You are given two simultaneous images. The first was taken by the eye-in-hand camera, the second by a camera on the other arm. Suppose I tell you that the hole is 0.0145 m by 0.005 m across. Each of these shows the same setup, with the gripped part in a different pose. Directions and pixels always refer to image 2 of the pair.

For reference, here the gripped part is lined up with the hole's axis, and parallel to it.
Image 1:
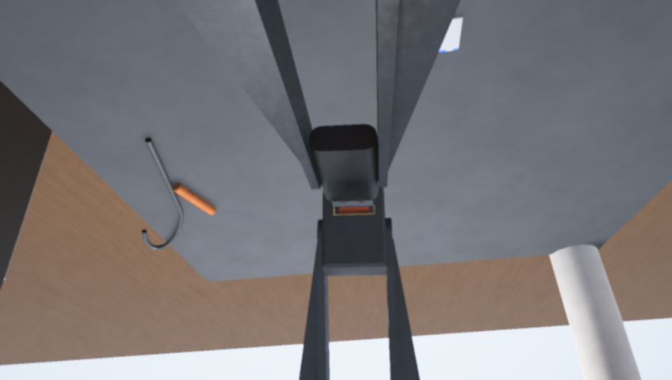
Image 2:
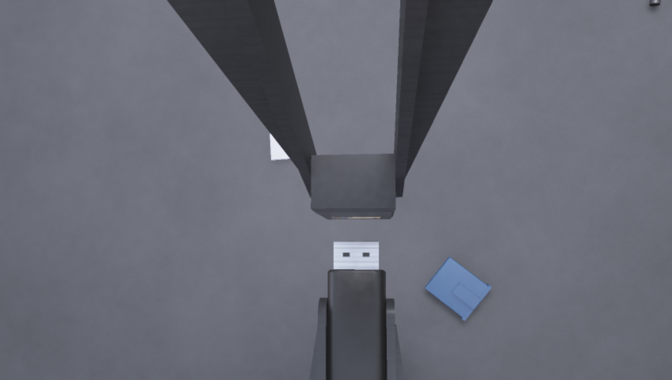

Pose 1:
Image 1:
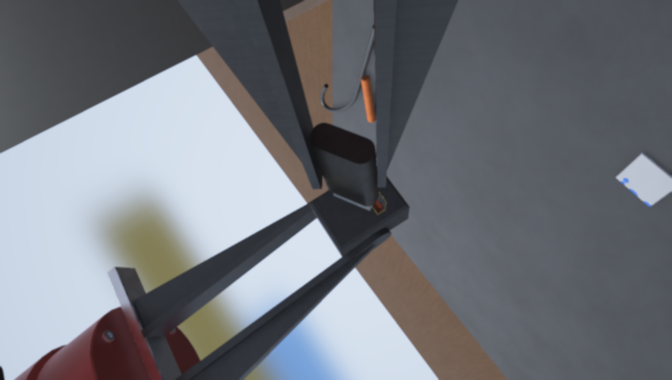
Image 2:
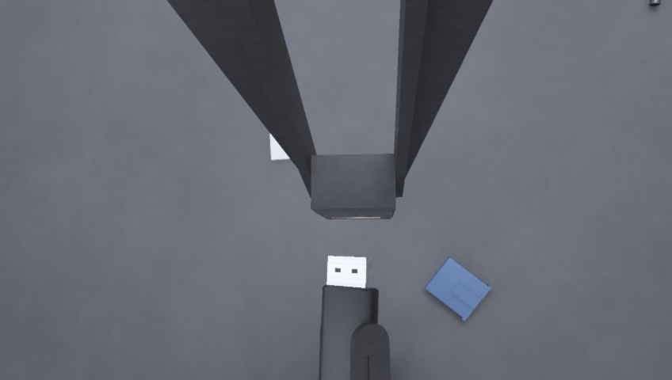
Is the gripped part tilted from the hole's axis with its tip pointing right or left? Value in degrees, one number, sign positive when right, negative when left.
2

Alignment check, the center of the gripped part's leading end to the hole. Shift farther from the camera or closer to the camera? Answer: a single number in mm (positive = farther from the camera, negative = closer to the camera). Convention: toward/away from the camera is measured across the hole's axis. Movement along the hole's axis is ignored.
7.9

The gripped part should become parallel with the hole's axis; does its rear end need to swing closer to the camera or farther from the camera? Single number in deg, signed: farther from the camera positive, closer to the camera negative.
1
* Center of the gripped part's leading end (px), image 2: [351, 256]
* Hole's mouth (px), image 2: [356, 217]

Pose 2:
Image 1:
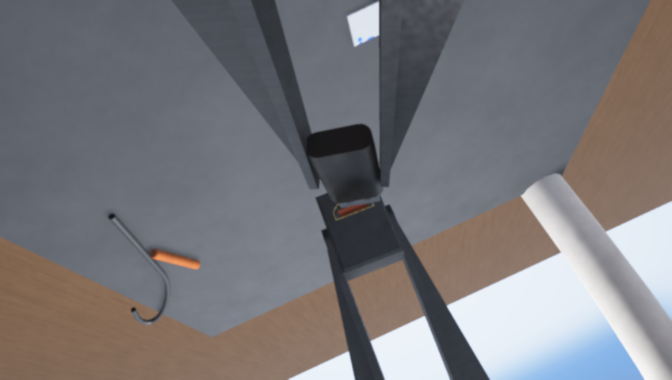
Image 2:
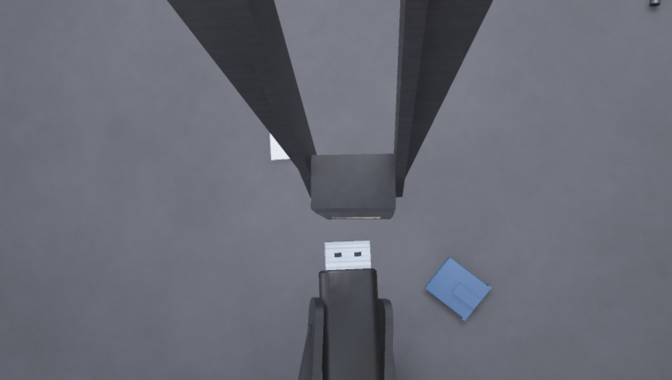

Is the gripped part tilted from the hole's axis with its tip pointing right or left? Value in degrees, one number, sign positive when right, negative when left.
-2

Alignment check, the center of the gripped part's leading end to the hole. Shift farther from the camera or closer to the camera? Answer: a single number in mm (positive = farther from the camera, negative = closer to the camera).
0.7

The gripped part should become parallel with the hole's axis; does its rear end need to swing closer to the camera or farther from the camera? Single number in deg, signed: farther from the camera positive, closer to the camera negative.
0
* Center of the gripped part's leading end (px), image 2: [346, 240]
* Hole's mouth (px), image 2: [356, 217]

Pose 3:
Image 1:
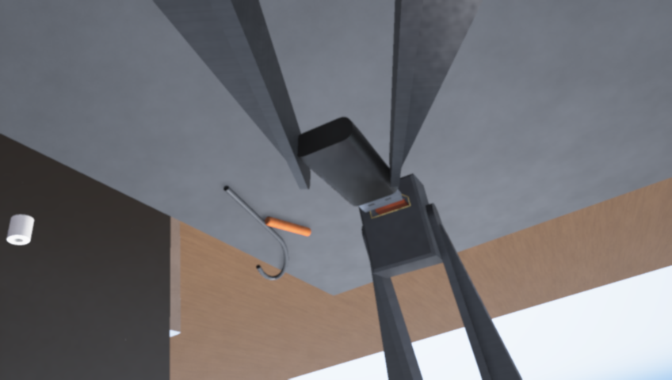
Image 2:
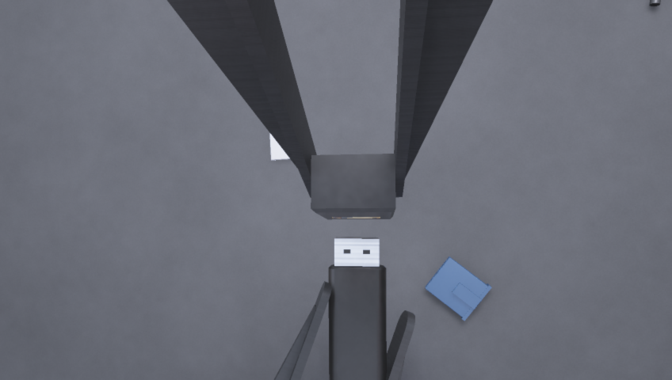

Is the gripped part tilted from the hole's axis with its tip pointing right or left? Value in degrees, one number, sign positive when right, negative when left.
0

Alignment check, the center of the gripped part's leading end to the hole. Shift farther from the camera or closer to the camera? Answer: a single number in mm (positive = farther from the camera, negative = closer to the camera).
0.0

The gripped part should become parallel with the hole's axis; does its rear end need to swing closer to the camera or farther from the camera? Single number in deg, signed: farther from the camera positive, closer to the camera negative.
-6
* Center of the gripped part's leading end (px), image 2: [357, 237]
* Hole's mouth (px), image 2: [356, 217]

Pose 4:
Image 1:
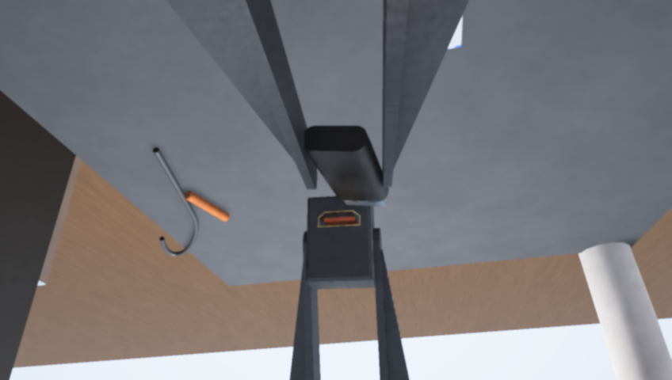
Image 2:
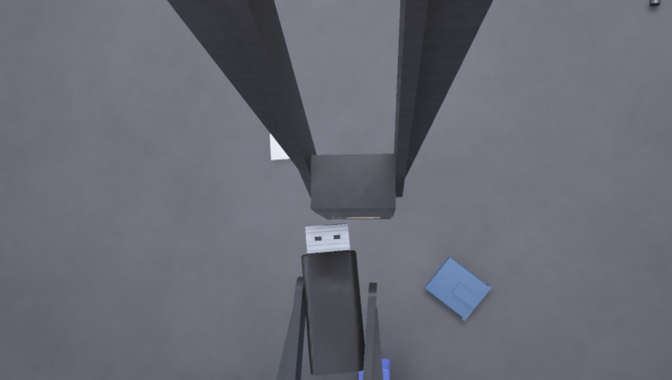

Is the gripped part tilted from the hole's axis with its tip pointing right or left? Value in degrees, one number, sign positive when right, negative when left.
-5

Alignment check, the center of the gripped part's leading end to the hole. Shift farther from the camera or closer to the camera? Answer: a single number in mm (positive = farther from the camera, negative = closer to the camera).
-6.6

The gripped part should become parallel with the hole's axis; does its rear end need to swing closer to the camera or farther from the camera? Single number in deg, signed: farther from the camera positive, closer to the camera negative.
0
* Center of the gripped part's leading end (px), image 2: [326, 225]
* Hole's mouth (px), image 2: [356, 217]

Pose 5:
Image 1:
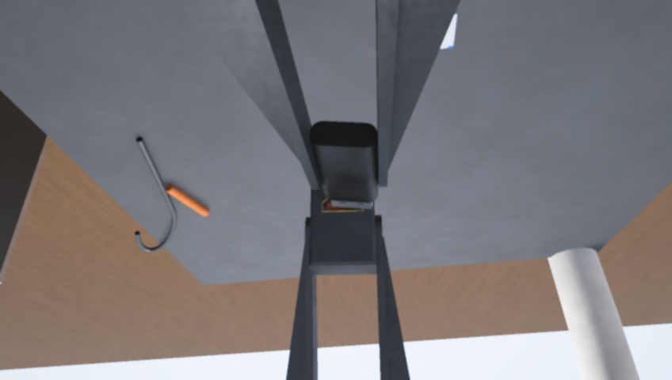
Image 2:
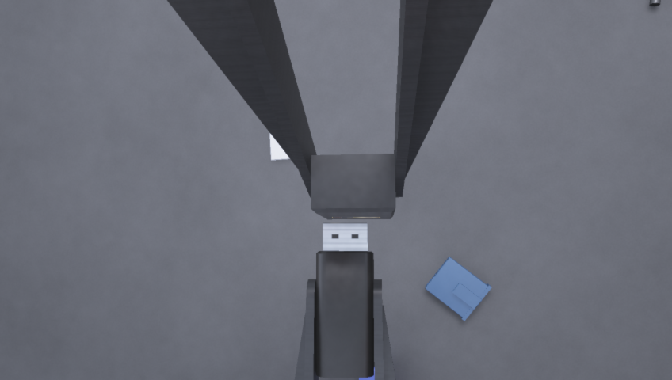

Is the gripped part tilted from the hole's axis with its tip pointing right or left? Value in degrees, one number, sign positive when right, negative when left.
0

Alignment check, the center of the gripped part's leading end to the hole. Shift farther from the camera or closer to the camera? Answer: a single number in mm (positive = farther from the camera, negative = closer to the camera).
-0.3

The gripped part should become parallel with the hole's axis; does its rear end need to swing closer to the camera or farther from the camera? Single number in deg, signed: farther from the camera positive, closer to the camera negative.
-1
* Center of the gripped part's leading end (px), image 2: [344, 222]
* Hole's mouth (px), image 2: [356, 217]
